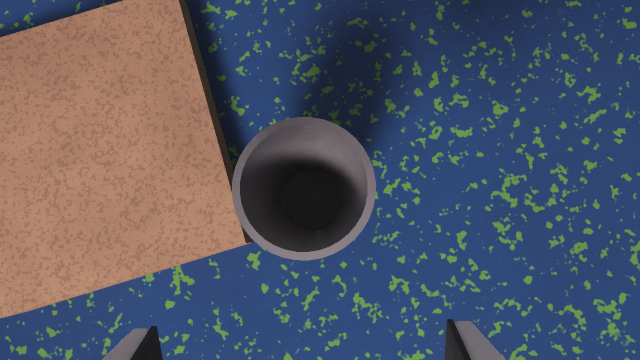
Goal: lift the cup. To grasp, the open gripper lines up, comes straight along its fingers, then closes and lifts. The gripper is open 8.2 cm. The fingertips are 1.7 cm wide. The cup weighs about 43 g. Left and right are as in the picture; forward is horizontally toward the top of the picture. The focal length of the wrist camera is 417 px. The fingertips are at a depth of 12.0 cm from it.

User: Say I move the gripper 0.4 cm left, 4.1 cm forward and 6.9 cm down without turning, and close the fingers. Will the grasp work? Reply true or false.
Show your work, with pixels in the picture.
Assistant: Open fingertips: (217, 218) and (393, 213)
Their height above the table: 6.0 cm
Way in: clear.
The fingers overlap it by 2.1 cm from their tips.
Width at the pads: 5.8 cm
Once gripped, the pads press on it about 20° from head-on.
Weight: about 43 g
Center of mass: (308, 195)
The pads can hold that.
Answer: true
